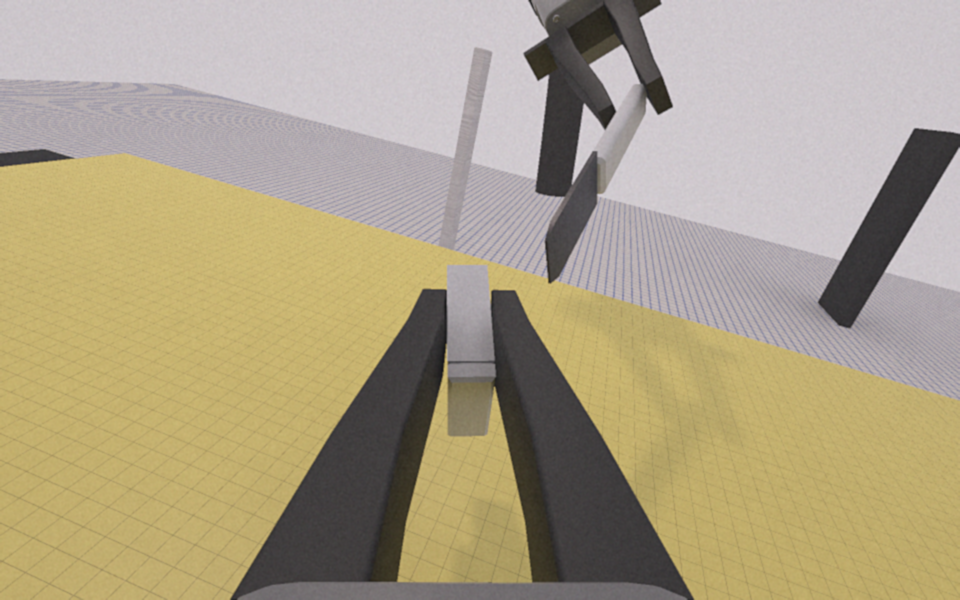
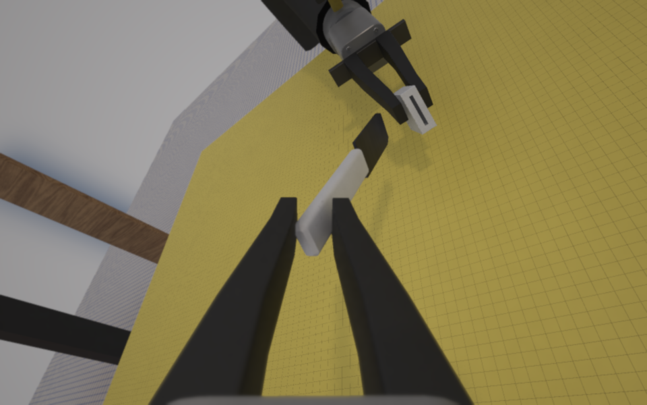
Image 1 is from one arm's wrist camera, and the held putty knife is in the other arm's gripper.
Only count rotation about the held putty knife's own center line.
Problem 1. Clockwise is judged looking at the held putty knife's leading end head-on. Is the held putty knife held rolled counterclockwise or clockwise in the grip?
Clockwise
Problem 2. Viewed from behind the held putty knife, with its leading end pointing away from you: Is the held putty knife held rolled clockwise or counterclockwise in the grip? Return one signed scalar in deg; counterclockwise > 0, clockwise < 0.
26
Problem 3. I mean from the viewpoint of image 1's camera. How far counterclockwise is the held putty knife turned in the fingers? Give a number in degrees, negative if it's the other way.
-26
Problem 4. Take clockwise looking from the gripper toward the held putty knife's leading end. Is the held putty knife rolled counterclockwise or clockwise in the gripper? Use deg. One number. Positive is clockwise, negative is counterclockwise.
-26
